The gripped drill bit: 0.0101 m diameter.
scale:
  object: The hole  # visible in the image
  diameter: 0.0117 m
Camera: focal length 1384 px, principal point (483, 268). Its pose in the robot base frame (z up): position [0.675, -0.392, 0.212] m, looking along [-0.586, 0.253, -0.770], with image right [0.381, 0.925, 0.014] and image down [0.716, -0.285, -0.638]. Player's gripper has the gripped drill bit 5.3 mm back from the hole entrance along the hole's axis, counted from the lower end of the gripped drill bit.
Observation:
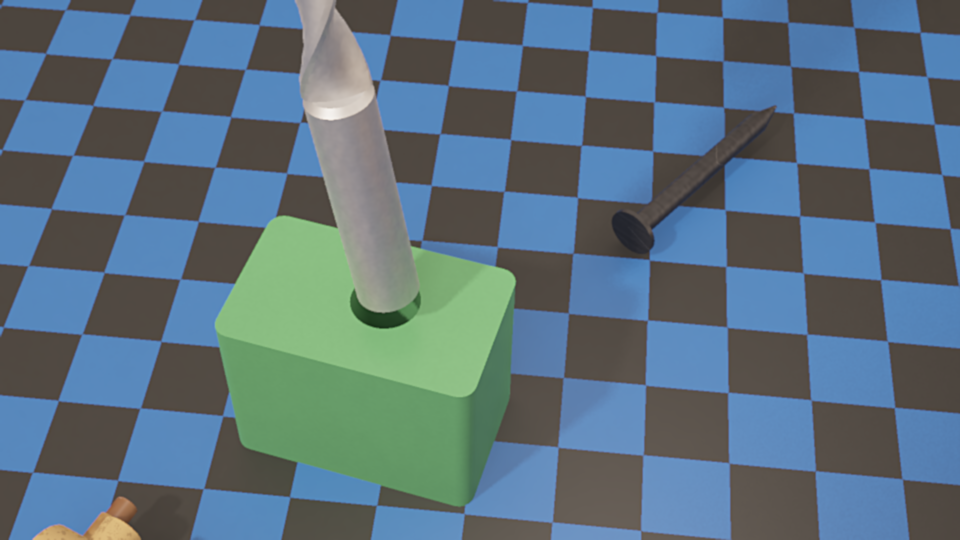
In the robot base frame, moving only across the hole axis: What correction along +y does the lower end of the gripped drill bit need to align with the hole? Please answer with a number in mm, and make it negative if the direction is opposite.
0
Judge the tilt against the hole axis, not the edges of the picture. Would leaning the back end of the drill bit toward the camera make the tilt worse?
No
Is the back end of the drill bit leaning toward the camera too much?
No
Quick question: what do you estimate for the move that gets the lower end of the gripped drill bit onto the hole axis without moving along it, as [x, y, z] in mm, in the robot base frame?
[-2.8, 0.1, 0.0]
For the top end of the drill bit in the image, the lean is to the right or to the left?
left
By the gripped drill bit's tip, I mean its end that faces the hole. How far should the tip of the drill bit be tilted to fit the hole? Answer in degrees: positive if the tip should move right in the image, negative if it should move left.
-8°
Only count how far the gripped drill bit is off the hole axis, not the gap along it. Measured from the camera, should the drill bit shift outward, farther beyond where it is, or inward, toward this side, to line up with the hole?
Outward
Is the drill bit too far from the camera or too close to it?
Too close to the camera, by 3 mm.
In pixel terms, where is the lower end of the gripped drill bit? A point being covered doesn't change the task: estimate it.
(389, 293)
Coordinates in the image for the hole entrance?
(385, 300)
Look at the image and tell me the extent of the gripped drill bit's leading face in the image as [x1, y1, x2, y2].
[364, 274, 414, 311]
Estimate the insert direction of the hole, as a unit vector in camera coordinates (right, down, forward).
[-0.01, 0.64, 0.77]
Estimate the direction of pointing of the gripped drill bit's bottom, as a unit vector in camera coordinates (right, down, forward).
[0.13, 0.69, 0.71]
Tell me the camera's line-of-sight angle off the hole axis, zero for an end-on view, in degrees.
38°
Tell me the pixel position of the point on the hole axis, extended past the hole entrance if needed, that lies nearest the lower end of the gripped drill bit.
(384, 280)
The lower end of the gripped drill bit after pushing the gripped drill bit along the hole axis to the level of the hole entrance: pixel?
(390, 313)
